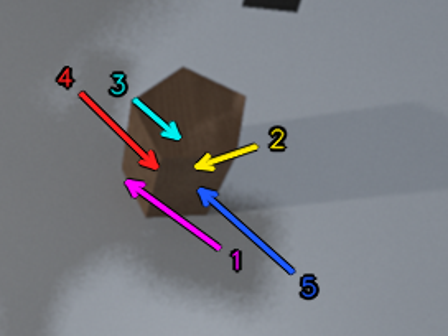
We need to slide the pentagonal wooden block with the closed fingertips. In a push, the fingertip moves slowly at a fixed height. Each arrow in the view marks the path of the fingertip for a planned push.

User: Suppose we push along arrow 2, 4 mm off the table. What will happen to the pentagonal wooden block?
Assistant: It slides along with almost no turn.
